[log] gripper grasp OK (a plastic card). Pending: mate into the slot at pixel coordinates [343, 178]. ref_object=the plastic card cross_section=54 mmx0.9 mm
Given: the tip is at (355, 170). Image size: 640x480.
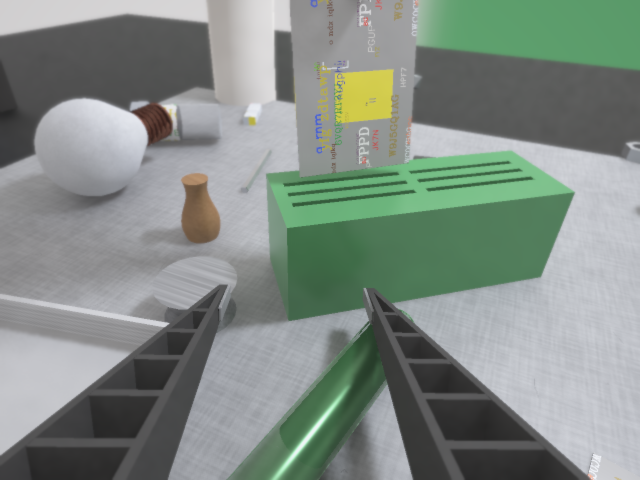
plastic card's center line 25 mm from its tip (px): (356, 115)
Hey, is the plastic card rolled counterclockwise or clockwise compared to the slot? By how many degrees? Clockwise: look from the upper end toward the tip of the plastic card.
1° counterclockwise
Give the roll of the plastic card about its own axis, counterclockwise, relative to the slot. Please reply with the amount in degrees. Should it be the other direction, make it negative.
1
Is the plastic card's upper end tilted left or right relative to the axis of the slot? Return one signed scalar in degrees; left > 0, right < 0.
4
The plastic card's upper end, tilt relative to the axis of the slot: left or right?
left
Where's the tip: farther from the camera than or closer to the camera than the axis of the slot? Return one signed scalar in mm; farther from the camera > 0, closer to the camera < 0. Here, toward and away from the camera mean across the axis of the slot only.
2.3
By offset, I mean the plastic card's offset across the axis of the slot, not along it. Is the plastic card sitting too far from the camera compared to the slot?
Yes
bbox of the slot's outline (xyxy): [283, 171, 399, 186]
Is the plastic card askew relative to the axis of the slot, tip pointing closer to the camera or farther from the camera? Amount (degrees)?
7° closer
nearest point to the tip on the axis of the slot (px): (343, 171)
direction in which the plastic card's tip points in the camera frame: [0.03, 0.89, 0.46]
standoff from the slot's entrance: 3.9 mm
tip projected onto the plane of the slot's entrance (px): (355, 177)
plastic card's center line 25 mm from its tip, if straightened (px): (360, 117)
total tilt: 8°
